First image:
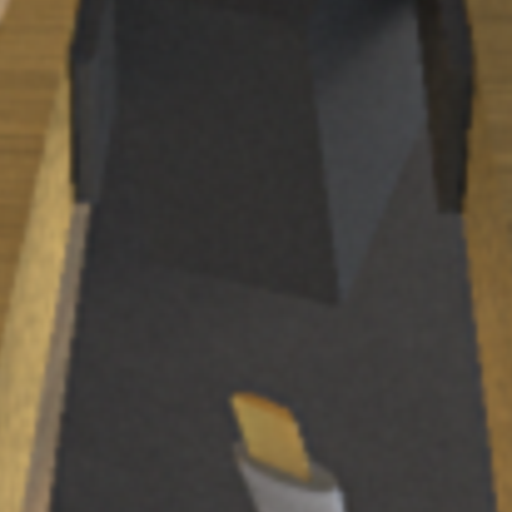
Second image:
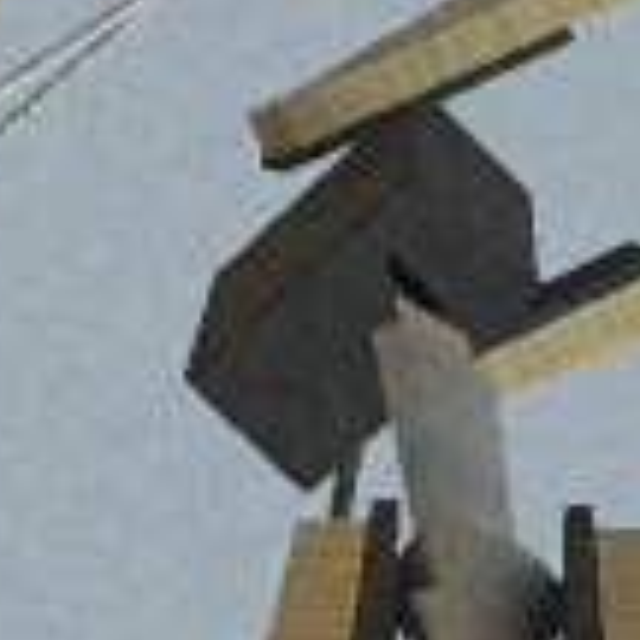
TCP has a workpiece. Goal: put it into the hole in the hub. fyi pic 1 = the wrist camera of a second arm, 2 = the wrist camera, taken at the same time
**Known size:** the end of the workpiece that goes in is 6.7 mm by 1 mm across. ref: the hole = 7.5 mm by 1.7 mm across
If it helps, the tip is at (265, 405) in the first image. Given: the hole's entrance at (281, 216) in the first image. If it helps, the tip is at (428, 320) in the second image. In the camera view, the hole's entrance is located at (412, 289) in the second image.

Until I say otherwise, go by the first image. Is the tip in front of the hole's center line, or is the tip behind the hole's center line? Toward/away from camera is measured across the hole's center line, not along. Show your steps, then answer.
The first image: tip at (265, 405), hole at (281, 216)
The second image: tip at (428, 320), hole at (412, 289)
Let g be the gap along the axis, d the offset away from the first image's camera, and s the offset to the right in the first image
s ≈ -3.7 mm
In the first image it looks 15.7 mm out along the axis: 0.65 g - 0.76 d - 0.01 s = 15.7
In the second image it looks 1.4 mm across the axis (right is positive): -0.94 d + 0.33 s = 1.4
Solving: g = 20.8 mm, d = -2.8 mm
Final answer: in front

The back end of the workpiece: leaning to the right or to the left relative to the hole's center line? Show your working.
Tip at (265, 405)
10 mm back along its center line: (287, 474)
If it were straight, that would be at (277, 470)
The difference has a component of 9.1 px to the right
At about 11.39 px/mm, that's 9.1 / 11.39 = 0.8 mm
Its back end leans asin(0.8 / 10) = 5° that way, so its tip points to the left
Final answer: right

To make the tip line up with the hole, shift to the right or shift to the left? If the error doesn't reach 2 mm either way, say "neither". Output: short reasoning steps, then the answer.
Tip at (265, 405), hole at (281, 216)
Gap along the axis ≈ 20.8 mm
Pushed straight in, it lands at (238, 251)
Its miss has a component of 48.0 px to the left
Scale that way ≈ 12.9 px/mm
Offset = 48.0 / 12.9 = 3.7 mm
Final answer: right

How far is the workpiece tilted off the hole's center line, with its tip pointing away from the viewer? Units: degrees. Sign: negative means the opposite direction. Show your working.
Tip at (265, 405)
10 mm back along its center line: (287, 474)
If it were straight, that would be at (277, 470)
The difference has a component of 5.3 px toward the viewer
At about 9.35 px/mm, that's 5.3 / 9.35 = 0.6 mm
Its back end leans asin(0.6 / 10) = 3° that way, so its tip points away from the viewer
Final answer: 3

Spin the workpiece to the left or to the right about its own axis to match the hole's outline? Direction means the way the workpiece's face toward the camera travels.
right

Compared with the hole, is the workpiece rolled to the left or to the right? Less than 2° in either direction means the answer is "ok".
left
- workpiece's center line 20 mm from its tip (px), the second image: (446, 429)
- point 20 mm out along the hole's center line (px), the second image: (407, 369)
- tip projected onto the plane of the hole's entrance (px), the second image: (432, 241)
